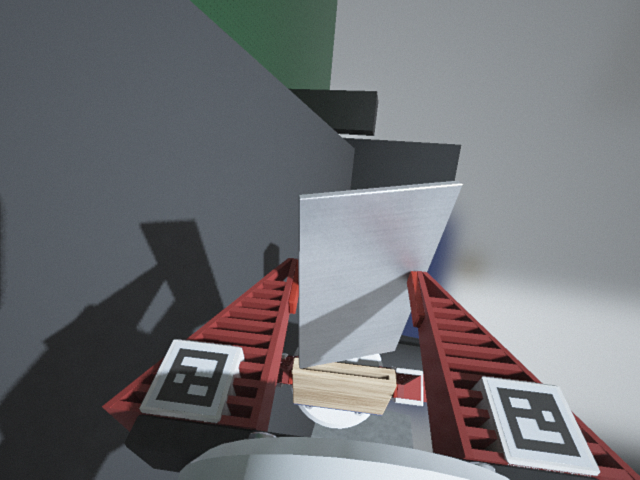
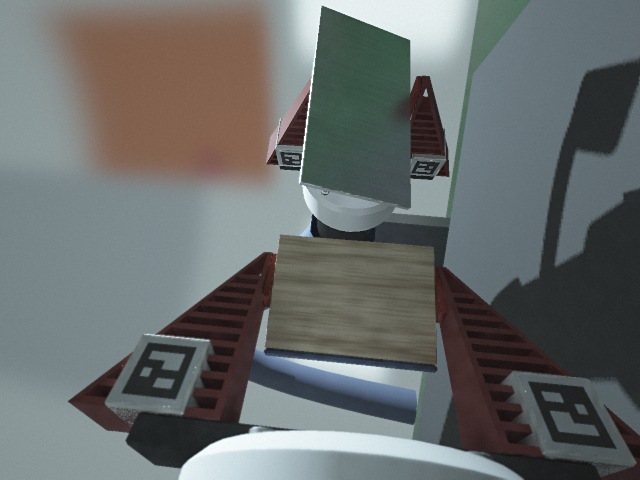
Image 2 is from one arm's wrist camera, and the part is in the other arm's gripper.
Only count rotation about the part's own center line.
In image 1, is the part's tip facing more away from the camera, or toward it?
Away

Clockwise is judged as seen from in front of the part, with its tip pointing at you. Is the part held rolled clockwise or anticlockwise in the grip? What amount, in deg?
18° clockwise

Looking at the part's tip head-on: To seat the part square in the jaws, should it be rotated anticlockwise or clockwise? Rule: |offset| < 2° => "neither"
Anticlockwise

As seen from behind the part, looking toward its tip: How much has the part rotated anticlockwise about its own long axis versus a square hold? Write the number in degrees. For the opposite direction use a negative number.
18

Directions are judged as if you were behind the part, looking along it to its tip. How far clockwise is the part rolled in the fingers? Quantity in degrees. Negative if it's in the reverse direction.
-18
